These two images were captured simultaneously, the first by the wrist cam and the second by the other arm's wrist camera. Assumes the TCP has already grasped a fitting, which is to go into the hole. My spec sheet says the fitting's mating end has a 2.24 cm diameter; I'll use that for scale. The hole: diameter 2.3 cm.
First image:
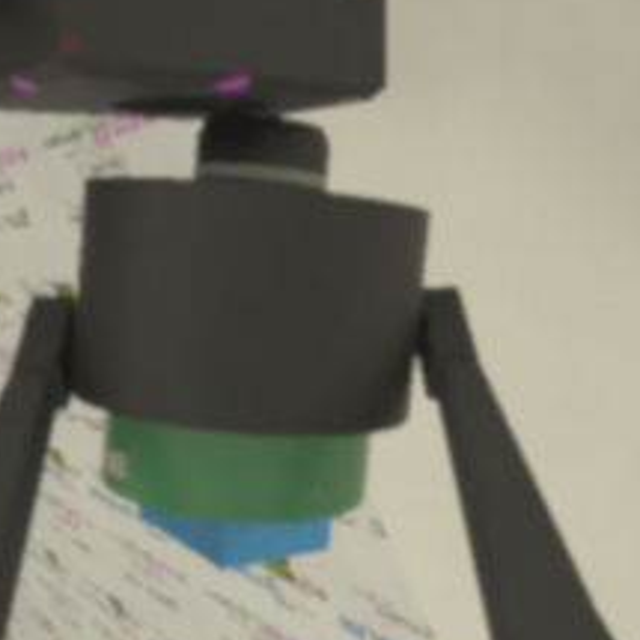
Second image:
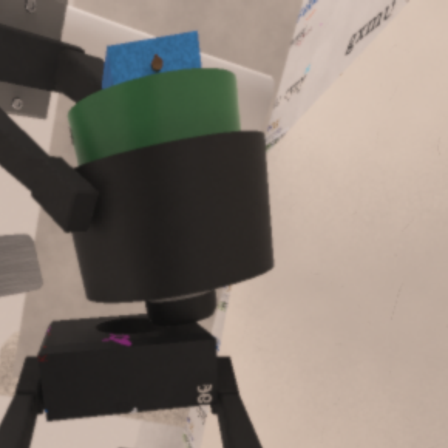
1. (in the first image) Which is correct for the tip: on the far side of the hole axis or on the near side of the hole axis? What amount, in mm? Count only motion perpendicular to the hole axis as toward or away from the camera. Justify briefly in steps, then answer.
The first image: tip at [265, 125], hole at [192, 106]
The second image: tip at [182, 316], hole at [133, 324]
Let g be the gap along the axis, d the offset away from the first image's camera, and s the offset to the right in the first image
s ≈ 11.5 mm
In the first image it looks 3.1 mm out along the axis: 0.99 g + 0.12 d - 0.01 s = 3.1
In the second image it looks 16.0 mm across the axis (right is positive): 0.64 d + 0.77 s = 16.0
Solving: g = 1.9 mm, d = 11.2 mm
Final answer: far side, 11.2 mm
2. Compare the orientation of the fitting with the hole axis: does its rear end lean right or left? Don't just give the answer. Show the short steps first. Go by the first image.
Tip at [265, 125]
50 mm back along its center line: [239, 421]
If it were straight, that would be at [272, 417]
The difference has a component of 32.9 px left
At about 5.72 px/mm, that's 32.9 / 5.72 = 5.8 mm
Its rear end leans asin(5.8 / 50) = 7° that way, so its tip points right
Final answer: left
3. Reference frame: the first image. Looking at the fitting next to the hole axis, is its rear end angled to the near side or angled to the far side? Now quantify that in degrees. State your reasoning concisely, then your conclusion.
If it were straight, the fitting would be seen about 85° from end-on
It's seen about 81° from end-on
Its rear end leans 85 - 81 = 4° to the near side, so its tip points to the far side
Final answer: near side, 4 degrees
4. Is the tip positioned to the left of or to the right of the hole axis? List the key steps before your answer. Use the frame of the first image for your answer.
Tip at [265, 125], hole at [192, 106]
Gap along the axis ≈ 1.9 mm
Pushed straight in, it lands at [265, 114]
Its miss has a component of 72.4 px right
Scale that way ≈ 6.29 px/mm
Offset = 72.4 / 6.29 = 11.5 mm
Final answer: right
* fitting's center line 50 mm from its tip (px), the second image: [156, 143]
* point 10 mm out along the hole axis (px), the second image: [131, 293]
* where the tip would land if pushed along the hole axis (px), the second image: [183, 322]
